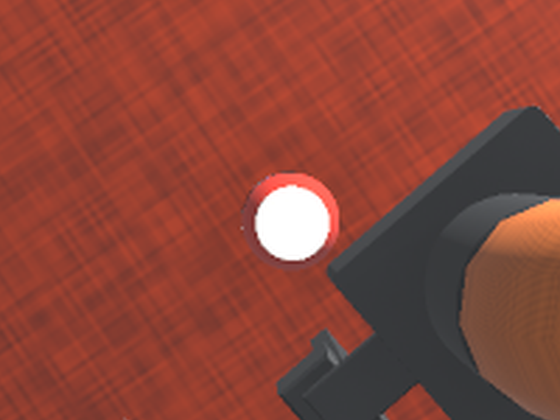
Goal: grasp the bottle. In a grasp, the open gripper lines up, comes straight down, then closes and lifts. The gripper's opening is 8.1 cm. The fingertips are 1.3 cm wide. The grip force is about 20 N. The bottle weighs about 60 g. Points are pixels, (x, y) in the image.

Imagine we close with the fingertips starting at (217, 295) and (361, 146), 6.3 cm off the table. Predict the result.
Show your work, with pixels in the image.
Way in: clear.
The fingers overlap it by 2.1 cm from their tips.
Width at the pads: 3.2 cm
Once gripped, the pads press on it about 25° from head-on.
Weight: about 60 g
Center of mass: (289, 220), 0.1 cm horizontally from the middle of where it's gripped
The pads can hold that.
Answer: It's held firmly, and lifts cleanly.
